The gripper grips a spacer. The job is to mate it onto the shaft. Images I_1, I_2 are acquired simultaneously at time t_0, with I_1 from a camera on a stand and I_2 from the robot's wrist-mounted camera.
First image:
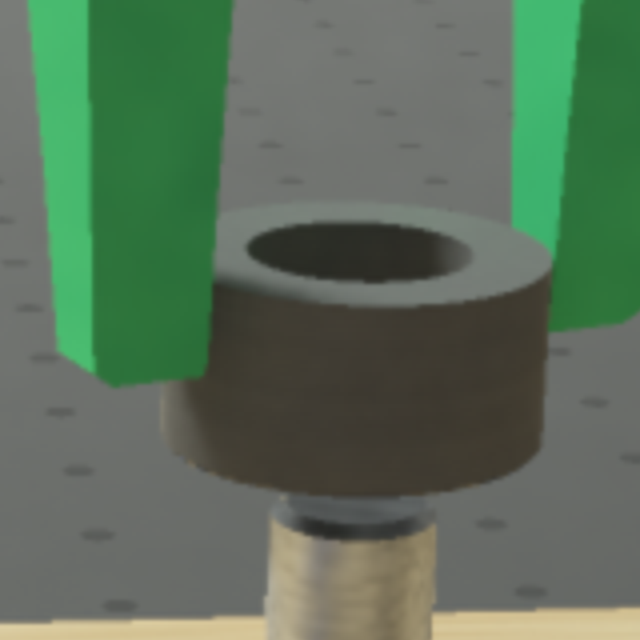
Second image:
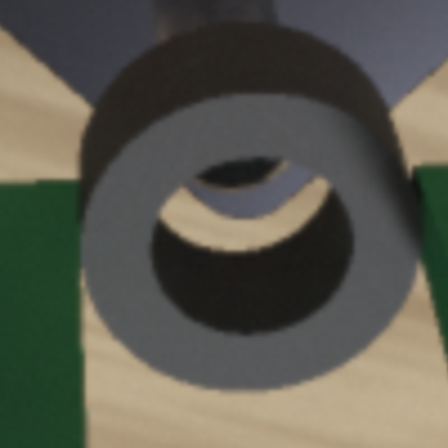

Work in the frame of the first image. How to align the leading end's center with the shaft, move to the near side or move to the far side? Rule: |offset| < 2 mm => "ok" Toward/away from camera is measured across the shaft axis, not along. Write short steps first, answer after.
The first image: leading end at [353, 437], shaft at [355, 500]
The second image: leading end at [238, 167], shaft at [233, 136]
Let g be the gap along the axis, d the offset away from the first image's camera, and s the offset to the right in the first image
s ≈ -0.3 mm
In the first image it looks 3.6 mm out along the axis: 0.94 g + 0.33 d = 3.6
In the second image it looks 0.0 mm across the axis (right is positive): -0.6 d - 0.8 s = 0.0
Solving: g = 3.7 mm, d = 0.4 mm
Answer: ok
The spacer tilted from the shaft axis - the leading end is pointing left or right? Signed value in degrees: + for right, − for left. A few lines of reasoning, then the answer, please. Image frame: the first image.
Leading end at [353, 437]
10 mm back along its center line: [360, 269]
If it were straight, that would be at [361, 268]
The difference has a component of 0.8 px left
At about 17.91 px/mm, that's 0.8 / 17.91 = 0.0 mm
Its tail end leans asin(0.0 / 10) = 0° that way
Answer: 0
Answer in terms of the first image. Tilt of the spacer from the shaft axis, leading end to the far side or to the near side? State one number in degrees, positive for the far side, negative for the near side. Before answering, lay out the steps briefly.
Leading end at [353, 437]
10 mm back along its center line: [360, 269]
If it were straight, that would be at [361, 268]
The difference has a component of 0.1 px to the near side
At about 4.81 px/mm, that's 0.1 / 4.81 = 0.0 mm
Its tail end leans asin(0.0 / 10) = 0° that way
Answer: 0
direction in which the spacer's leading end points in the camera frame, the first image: [-0.08, 0.97, 0.24]
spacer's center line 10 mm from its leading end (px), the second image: [251, 240]
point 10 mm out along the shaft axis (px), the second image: [244, 206]
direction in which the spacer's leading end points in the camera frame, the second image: [-0.02, -0.39, 0.92]
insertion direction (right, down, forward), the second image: [-0.02, -0.39, 0.92]
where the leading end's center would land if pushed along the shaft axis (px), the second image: [234, 142]
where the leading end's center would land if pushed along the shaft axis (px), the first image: [350, 498]
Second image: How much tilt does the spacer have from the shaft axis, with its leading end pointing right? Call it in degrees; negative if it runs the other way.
0
